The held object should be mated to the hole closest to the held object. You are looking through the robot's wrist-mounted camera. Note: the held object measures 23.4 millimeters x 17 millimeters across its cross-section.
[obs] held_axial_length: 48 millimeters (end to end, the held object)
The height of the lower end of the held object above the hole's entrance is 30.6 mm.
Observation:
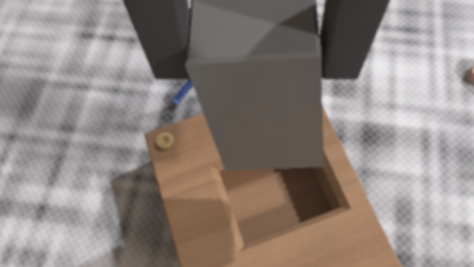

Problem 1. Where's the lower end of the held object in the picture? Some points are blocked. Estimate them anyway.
x=273, y=137

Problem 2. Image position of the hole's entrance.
x=278, y=186

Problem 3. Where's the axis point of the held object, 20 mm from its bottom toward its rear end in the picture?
x=266, y=96

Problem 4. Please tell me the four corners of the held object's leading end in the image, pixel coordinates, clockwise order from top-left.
x=230, y=110, x=316, y=106, x=320, y=165, x=228, y=168

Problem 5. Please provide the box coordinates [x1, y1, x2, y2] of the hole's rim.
[218, 135, 341, 242]

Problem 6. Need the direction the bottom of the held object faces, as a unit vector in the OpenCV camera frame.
[0.10, 0.58, 0.81]

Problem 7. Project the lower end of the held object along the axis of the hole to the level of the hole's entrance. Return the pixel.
x=275, y=183

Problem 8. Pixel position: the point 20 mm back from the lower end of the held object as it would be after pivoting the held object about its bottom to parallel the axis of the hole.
x=271, y=96

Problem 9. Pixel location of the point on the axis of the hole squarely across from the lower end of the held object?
x=276, y=139

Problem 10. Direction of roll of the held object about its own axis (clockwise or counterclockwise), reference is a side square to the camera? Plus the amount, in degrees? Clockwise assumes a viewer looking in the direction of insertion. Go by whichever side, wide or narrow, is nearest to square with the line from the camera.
8° clockwise

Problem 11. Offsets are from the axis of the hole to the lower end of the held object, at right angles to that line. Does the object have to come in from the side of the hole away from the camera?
Yes

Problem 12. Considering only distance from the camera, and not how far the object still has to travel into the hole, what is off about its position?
It is too far from the camera

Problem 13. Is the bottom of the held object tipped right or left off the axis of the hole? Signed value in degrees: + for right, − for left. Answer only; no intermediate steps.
+3

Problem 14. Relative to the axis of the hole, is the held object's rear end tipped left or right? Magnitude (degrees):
3° left

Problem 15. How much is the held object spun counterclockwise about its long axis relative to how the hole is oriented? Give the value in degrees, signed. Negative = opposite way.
-20
